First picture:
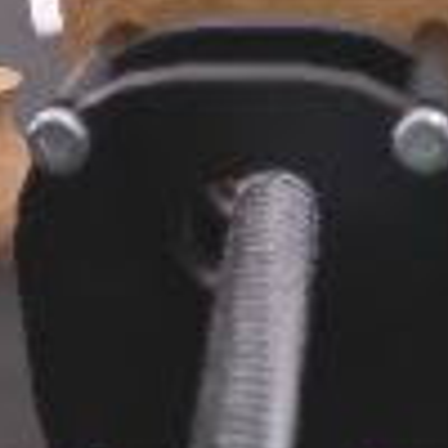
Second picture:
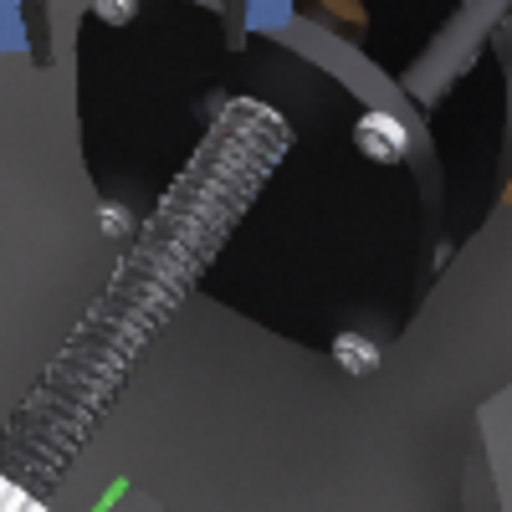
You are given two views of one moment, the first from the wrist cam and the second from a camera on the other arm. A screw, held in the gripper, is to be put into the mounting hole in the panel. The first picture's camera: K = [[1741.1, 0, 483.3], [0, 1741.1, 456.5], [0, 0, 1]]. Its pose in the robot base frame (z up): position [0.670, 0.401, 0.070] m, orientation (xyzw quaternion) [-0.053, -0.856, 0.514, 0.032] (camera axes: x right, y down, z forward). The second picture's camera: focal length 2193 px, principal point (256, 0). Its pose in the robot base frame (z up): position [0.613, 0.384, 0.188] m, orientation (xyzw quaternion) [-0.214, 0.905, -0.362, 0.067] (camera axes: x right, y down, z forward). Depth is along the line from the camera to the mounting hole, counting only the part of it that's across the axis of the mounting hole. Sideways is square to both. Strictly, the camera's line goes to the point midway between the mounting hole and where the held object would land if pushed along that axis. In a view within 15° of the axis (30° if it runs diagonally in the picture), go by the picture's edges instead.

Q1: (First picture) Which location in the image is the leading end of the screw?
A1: (276, 206)
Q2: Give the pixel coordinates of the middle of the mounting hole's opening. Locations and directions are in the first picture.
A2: (233, 233)
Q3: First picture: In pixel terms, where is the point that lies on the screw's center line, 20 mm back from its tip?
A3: (258, 339)
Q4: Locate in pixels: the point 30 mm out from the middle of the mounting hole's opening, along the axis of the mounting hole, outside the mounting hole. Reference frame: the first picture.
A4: (183, 373)
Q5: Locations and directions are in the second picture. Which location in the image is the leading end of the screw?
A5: (262, 119)
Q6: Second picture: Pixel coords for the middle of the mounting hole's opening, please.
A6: (232, 114)
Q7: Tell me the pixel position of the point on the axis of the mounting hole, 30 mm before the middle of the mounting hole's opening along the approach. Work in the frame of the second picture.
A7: (62, 310)
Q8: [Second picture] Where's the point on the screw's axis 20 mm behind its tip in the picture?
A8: (156, 273)
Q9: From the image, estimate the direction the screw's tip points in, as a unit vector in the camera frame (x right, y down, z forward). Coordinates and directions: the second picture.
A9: [0.53, -0.74, 0.42]
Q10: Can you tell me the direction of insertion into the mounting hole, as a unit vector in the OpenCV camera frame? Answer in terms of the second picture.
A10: [0.54, -0.60, 0.59]
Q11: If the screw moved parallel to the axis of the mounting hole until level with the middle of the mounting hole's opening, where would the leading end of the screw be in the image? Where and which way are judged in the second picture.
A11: (267, 114)
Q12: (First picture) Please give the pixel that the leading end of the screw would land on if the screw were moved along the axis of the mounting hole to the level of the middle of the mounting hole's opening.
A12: (277, 203)
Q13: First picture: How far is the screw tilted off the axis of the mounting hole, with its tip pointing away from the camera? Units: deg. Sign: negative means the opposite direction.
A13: -11.4
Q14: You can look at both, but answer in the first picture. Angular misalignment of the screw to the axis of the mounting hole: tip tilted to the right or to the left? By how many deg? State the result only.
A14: 5.2 deg left
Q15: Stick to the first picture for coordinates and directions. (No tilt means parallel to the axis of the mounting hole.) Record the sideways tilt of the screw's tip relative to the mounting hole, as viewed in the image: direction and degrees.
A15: Left, 5.2°
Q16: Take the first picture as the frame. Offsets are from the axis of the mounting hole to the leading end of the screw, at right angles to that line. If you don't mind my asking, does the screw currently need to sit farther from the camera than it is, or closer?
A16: farther
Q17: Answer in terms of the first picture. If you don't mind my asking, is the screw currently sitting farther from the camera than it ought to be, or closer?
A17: closer
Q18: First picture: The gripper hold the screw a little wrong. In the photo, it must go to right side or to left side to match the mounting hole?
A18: Left side
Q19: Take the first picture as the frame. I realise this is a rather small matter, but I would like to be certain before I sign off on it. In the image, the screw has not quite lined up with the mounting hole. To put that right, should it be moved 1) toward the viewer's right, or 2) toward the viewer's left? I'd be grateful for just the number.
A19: 2
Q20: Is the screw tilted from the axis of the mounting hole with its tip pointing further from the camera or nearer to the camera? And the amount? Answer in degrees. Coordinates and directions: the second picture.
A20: 11.1 deg nearer
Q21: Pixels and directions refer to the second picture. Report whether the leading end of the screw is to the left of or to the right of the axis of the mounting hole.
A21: right
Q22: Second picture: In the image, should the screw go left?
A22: Yes
